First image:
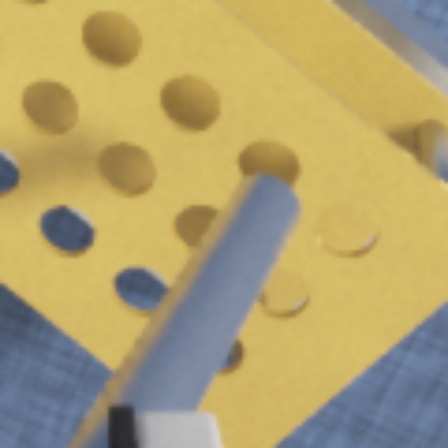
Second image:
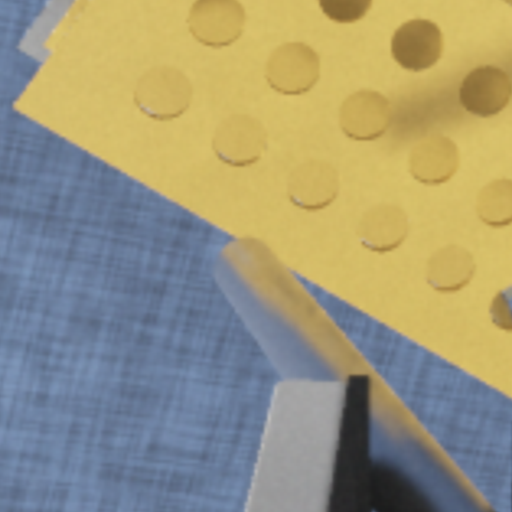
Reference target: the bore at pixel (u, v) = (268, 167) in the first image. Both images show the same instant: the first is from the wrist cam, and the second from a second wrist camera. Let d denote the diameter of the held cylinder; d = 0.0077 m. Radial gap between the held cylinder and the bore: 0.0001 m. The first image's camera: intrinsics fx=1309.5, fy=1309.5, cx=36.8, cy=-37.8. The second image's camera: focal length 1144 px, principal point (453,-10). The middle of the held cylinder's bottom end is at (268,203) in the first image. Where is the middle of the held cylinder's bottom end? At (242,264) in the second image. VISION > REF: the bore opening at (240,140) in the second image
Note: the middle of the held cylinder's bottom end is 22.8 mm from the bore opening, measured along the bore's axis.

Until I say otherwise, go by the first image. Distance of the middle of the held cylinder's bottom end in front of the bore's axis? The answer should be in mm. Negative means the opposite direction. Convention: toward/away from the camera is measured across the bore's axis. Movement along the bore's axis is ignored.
8

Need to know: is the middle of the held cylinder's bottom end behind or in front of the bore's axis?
in front

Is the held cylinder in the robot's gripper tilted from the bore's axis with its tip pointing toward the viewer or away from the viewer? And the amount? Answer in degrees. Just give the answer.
4 deg toward

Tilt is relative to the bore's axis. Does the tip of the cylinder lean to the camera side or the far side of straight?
It leans to the camera side, by 4°.

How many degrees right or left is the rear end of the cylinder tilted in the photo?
14° left.

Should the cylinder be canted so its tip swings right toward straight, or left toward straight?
Left
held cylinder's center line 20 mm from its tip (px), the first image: (203,310)
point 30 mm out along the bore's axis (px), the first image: (253,303)
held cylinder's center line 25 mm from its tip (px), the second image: (308,350)
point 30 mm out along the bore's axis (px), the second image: (247,230)
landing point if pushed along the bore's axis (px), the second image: (238,192)
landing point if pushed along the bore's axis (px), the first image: (277,111)

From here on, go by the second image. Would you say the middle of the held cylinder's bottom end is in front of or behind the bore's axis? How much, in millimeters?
8 mm behind

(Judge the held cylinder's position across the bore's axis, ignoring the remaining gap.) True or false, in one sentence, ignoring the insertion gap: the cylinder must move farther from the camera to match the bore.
False, it must not move farther from the camera.
